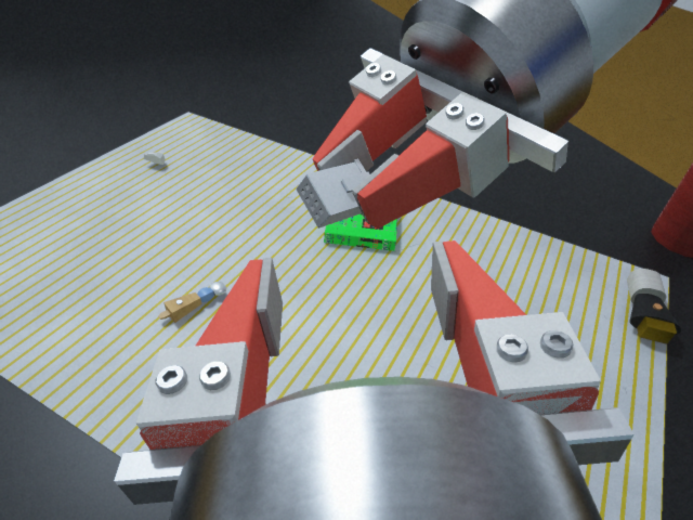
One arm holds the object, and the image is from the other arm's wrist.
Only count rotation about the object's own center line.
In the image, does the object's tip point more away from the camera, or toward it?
toward
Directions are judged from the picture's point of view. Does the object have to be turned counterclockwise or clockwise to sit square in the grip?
counterclockwise
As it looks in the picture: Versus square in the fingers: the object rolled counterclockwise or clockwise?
clockwise
